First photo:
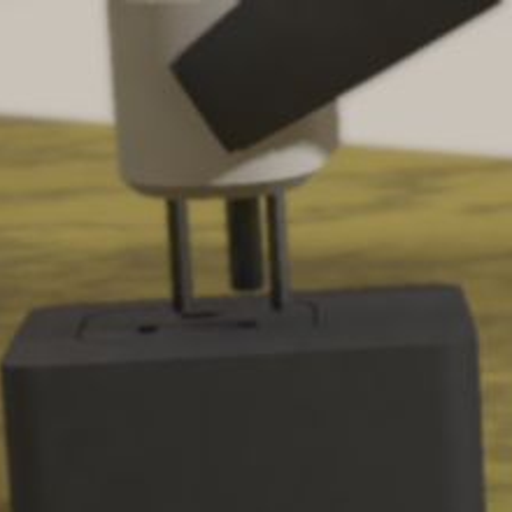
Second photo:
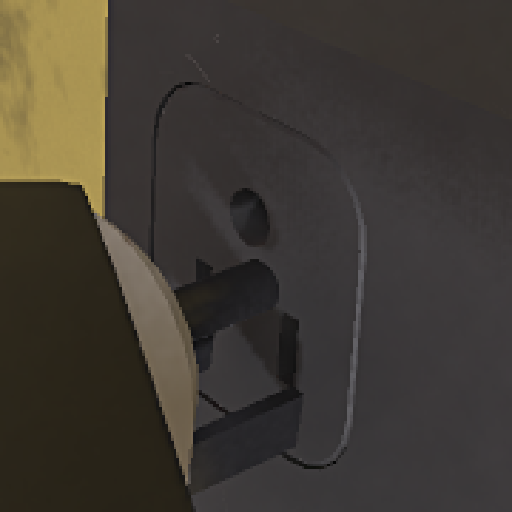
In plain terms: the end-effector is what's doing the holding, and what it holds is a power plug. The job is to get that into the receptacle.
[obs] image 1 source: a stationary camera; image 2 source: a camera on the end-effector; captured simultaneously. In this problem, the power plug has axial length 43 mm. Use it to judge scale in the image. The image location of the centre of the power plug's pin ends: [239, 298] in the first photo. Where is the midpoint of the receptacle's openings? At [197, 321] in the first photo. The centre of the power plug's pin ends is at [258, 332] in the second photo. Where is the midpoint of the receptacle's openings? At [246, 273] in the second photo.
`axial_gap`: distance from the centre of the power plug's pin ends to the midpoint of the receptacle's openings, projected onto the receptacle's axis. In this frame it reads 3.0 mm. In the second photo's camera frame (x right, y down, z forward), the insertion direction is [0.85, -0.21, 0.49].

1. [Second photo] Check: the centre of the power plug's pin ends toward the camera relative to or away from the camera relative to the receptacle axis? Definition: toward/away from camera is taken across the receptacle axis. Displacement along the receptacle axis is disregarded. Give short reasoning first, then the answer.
The second photo: tip at [258, 332], receptacle at [246, 273]
The first photo: tip at [239, 298], receptacle at [197, 321]
Let g be the gap along the axis, d the offset away from the second photo's camera, and s the offset downward in the second photo
s ≈ 5.5 mm
In the second photo it looks 0.6 mm out along the axis: 0.82 g + 0.58 d - 0.01 s = 0.6
In the first photo it looks 5.6 mm across the axis (right is positive): -0.84 d + 0.54 s = 5.6
Solving: g = 3.0 mm, d = -3.1 mm
=> toward
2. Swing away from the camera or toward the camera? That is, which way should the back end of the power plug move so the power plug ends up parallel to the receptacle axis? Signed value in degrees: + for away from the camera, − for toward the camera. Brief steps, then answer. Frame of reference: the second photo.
If it were straight, the power plug would be seen about 55° from end-on
It's seen about 57° from end-on
Its back end leans 57 - 55 = 2° away from the camera, so its tip points toward the camera
=> -2
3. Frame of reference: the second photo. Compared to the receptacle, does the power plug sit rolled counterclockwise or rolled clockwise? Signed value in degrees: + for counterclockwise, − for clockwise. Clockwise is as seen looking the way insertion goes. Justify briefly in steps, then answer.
Across its tip, its midline runs from [211, 291] to [309, 377]
Matched to the receptacle, that would run from [211, 301] to [310, 366]
So it's rolled about 10° clockwise
=> -10
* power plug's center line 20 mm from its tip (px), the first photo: [230, 144]
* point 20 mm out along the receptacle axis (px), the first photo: [188, 166]
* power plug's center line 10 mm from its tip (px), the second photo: [171, 369]
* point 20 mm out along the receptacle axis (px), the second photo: [70, 329]
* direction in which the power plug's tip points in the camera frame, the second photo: [0.84, -0.28, 0.46]
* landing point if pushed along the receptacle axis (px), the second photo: [284, 324]
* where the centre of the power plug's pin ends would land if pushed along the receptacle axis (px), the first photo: [240, 321]
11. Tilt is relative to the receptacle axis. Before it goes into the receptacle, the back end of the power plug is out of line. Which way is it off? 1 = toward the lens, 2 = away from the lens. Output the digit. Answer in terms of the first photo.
1
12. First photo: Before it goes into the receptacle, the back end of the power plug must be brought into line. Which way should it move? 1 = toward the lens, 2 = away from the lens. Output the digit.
2
